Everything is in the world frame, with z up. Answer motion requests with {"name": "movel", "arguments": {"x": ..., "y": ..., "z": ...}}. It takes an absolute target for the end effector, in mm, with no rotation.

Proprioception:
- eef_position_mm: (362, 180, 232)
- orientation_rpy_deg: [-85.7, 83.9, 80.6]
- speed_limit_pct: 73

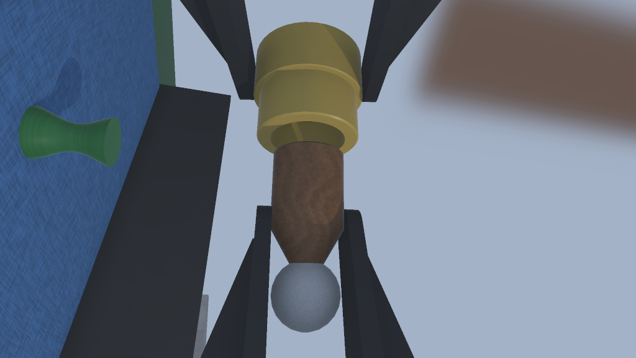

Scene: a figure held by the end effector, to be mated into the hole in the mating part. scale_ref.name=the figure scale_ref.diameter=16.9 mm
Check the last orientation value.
[-85.7, 83.9, 80.6]
